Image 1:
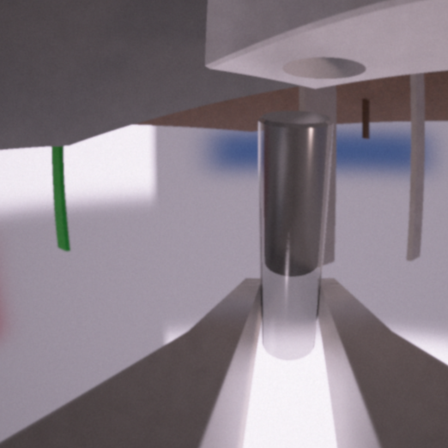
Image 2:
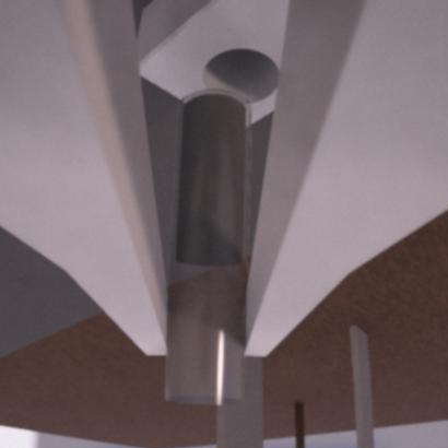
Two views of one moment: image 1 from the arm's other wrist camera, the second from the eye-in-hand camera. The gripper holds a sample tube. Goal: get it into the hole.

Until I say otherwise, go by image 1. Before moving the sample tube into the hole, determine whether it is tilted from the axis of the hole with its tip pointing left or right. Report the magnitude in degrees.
right, 2.5°

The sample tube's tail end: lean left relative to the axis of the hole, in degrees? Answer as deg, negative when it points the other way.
2.5

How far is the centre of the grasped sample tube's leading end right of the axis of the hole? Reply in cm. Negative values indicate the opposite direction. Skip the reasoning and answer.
-0.78

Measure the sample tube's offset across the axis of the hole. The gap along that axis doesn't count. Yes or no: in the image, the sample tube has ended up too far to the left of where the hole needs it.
Yes

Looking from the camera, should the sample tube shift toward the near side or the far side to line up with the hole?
Far side

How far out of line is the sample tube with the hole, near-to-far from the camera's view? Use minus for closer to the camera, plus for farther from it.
-0.7 mm

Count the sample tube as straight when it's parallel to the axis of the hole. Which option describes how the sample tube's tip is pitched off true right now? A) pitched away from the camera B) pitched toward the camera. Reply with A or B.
B
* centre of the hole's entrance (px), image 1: (324, 69)
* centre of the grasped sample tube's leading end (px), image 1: (296, 116)
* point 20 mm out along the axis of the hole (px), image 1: (324, 138)
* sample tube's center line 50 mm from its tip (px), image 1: (291, 267)
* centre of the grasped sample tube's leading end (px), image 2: (215, 104)
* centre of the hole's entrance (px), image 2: (241, 77)
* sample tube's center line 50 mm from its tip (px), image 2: (208, 270)
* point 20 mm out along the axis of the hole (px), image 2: (243, 119)
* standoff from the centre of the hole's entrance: 1.41 cm
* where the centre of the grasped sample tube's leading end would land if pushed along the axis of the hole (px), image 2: (215, 76)
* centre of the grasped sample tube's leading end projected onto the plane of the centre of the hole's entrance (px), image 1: (296, 68)

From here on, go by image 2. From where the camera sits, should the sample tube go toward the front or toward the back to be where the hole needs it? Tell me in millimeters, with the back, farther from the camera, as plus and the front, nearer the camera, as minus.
+0.8 mm

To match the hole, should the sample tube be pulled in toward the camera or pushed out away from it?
Pushed out

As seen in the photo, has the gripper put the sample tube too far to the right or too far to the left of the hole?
It has put it too far to the left.
